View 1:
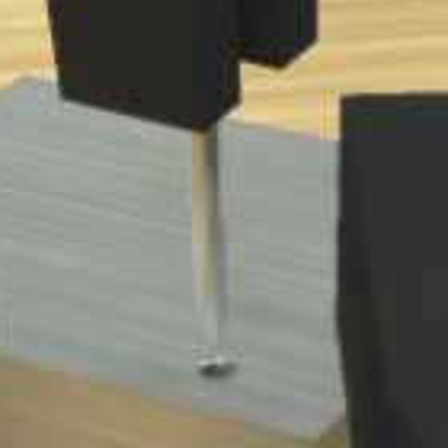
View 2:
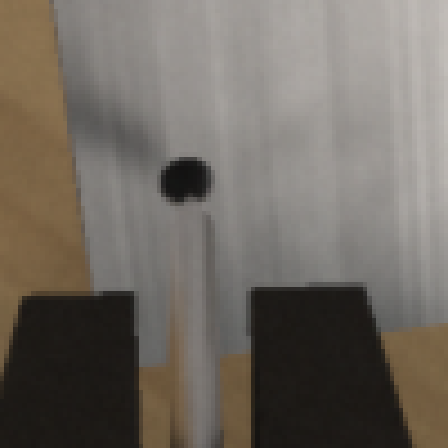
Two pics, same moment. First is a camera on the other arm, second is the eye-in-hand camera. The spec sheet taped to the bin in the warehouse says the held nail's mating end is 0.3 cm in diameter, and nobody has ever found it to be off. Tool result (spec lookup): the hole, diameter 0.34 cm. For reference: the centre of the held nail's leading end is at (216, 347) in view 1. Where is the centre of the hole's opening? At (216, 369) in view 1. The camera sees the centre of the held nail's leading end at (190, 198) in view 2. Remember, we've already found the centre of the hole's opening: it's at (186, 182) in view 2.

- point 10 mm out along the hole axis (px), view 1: (217, 273)
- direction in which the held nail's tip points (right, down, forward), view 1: [0.09, 0.82, 0.56]
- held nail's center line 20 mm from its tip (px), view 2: (193, 346)
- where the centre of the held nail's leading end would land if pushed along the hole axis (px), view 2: (186, 182)
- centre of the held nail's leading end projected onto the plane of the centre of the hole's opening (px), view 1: (216, 369)

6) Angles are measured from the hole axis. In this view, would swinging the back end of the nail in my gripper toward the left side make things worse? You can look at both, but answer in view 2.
Yes

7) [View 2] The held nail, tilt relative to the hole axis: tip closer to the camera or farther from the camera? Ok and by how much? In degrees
2° farther

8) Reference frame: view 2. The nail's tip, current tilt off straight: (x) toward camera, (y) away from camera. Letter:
y

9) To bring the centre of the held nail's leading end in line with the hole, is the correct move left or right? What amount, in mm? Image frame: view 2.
0 mm

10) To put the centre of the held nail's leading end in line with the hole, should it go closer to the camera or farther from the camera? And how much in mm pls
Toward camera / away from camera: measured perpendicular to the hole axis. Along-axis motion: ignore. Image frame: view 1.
0 mm

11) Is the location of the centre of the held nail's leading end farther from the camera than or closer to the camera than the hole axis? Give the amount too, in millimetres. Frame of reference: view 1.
0 mm

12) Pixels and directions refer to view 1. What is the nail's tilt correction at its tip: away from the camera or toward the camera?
The tip needs 5° toward the camera.

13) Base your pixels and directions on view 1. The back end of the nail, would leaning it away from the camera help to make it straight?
Yes
